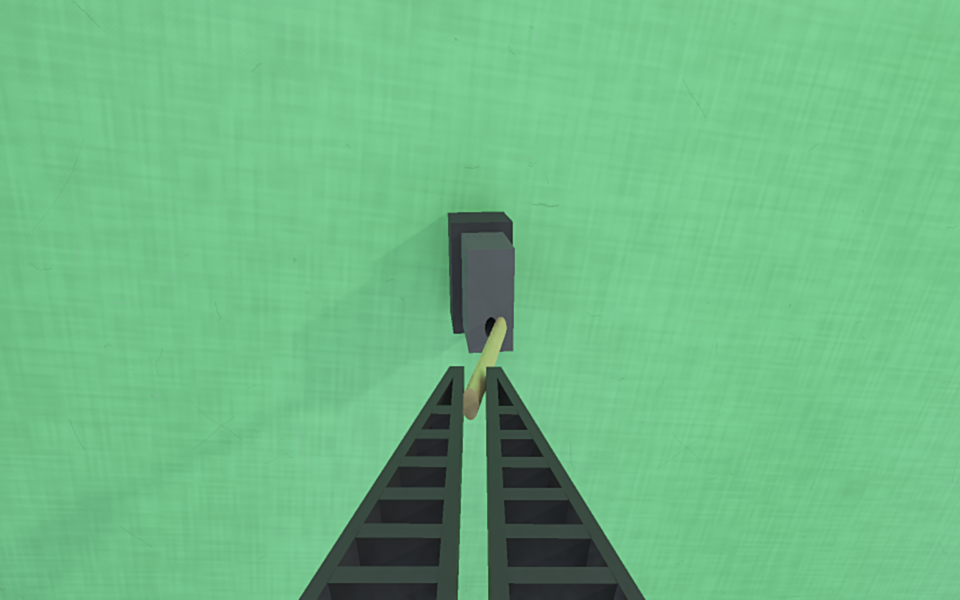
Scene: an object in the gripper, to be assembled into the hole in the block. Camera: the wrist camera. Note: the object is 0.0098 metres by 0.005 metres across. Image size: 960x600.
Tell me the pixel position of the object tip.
(500, 327)
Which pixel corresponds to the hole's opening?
(491, 328)
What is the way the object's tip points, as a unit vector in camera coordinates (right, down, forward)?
[0.14, -0.24, 0.96]
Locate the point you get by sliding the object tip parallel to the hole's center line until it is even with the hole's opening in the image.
(499, 323)
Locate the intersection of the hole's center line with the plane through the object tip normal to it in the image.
(492, 332)
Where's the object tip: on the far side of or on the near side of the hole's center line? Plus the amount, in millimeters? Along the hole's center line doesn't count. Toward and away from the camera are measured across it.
0.8 mm to the near side
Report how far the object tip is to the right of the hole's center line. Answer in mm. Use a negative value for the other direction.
4.0
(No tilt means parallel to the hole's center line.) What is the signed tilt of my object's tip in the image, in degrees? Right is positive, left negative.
11.7°
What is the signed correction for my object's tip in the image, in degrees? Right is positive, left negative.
-11.7°
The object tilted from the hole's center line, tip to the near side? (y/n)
no
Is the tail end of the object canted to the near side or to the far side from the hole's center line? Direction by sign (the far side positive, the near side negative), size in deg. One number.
-10.4
